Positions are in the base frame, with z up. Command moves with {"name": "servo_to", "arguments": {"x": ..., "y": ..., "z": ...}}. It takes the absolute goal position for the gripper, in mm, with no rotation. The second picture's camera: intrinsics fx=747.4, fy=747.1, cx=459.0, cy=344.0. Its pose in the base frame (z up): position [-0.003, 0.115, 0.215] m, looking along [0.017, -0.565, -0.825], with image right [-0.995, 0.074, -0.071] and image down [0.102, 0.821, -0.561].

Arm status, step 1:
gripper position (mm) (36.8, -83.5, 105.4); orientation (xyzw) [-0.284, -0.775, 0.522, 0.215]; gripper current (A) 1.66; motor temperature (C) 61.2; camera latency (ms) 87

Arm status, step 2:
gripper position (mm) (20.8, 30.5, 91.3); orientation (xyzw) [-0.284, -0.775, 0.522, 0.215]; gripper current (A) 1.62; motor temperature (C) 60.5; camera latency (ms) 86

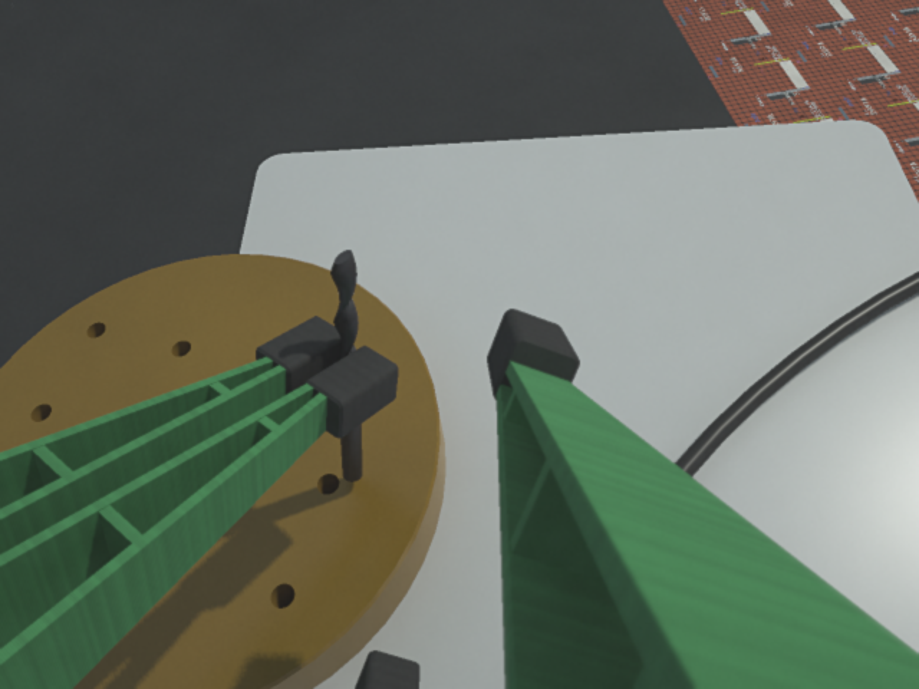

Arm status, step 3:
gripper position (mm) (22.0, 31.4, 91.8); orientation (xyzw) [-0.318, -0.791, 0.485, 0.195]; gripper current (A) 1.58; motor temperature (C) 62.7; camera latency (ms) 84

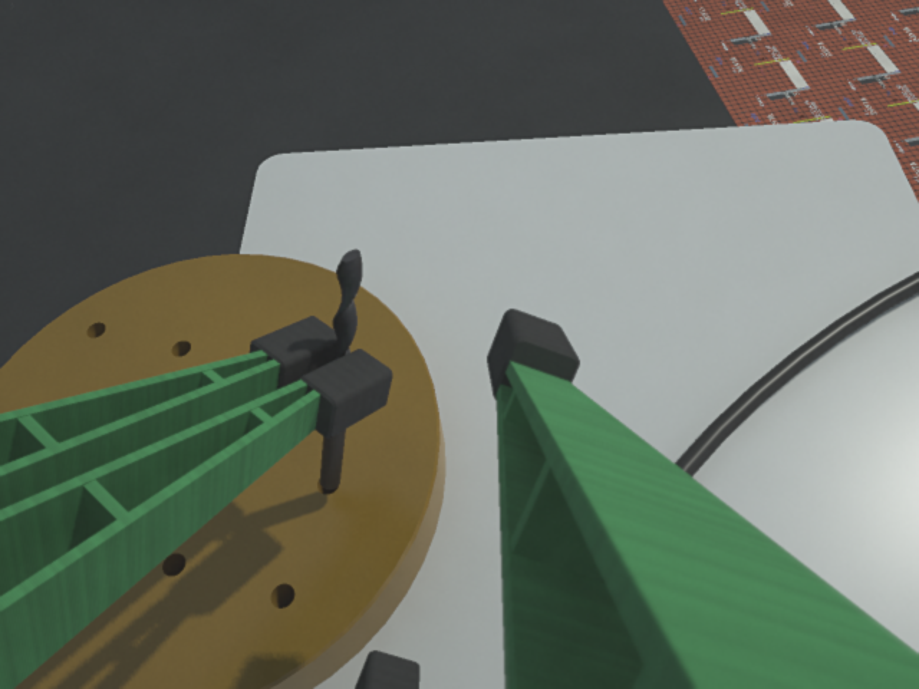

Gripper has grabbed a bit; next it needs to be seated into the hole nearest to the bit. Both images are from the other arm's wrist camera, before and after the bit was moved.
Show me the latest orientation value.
[-0.318, -0.791, 0.485, 0.195]
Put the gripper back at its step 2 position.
{"name": "servo_to", "arguments": {"x": 20.8, "y": 30.5, "z": 91.3}}
